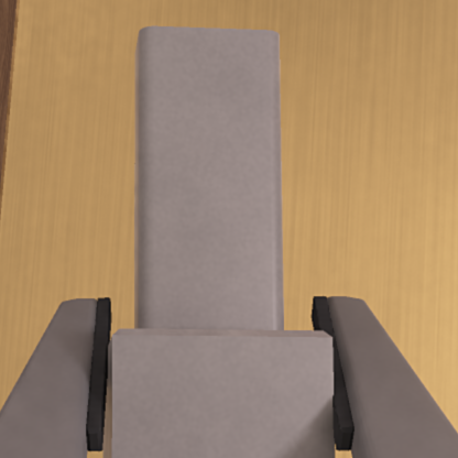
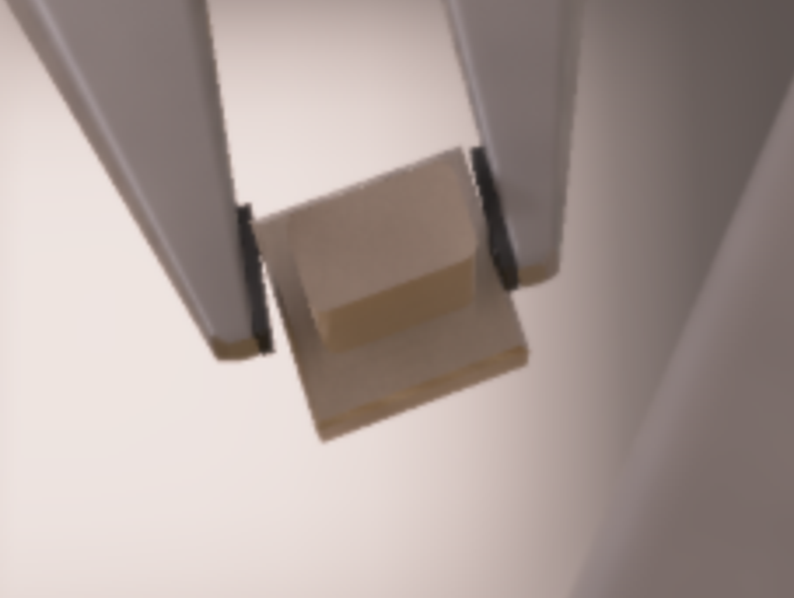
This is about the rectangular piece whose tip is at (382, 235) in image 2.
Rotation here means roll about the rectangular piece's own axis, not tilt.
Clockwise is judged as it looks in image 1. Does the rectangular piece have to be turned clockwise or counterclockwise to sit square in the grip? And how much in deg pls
6 degrees counterclockwise
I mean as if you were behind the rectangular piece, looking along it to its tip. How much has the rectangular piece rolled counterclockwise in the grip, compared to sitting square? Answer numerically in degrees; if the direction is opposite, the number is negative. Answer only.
-6
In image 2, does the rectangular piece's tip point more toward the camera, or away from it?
toward
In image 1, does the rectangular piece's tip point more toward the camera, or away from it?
away
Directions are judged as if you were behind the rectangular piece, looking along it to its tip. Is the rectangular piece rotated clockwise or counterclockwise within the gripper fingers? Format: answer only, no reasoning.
clockwise
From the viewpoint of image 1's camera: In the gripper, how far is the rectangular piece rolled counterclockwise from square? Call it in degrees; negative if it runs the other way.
-6
